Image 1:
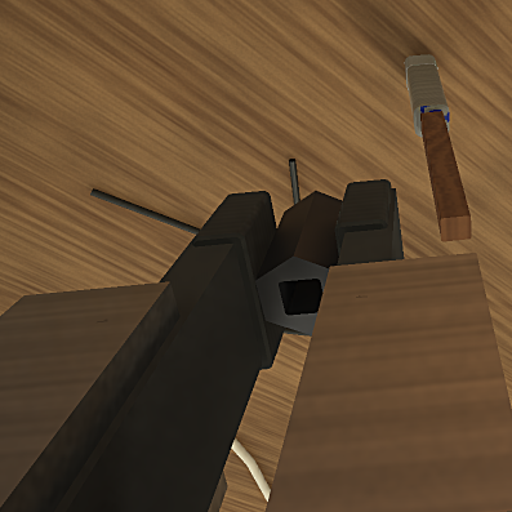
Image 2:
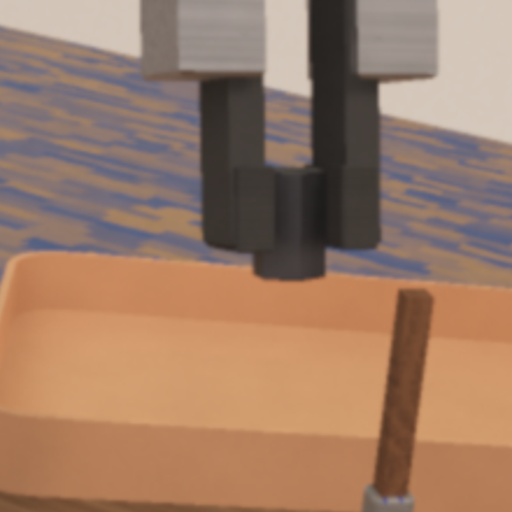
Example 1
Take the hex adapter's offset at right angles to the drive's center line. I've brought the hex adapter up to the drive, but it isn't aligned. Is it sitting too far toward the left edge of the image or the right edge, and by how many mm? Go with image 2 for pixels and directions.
The left edge, 27.1 mm

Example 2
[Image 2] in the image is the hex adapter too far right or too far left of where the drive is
too far left

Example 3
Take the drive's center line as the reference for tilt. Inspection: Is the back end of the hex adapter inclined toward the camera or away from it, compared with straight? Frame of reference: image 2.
The back end is inclined 7° away from the camera.

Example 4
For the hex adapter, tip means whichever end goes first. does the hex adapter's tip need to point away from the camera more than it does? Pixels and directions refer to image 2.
yes

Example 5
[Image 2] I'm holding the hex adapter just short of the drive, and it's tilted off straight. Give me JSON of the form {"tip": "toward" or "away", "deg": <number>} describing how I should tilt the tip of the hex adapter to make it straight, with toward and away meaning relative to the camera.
{"tip": "away", "deg": 7}

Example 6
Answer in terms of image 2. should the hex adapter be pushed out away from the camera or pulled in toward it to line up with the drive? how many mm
pushed out away from the camera, 3.5 mm

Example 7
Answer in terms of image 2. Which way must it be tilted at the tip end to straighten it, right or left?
left

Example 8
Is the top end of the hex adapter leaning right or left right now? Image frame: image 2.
Left

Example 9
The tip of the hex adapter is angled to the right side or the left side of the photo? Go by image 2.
It is angled to the right side.
